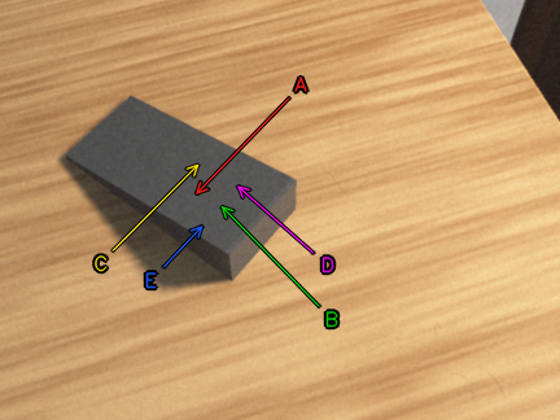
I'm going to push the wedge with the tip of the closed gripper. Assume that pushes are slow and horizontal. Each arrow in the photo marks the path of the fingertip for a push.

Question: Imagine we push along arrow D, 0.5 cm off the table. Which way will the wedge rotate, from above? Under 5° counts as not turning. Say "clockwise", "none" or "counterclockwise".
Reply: counterclockwise
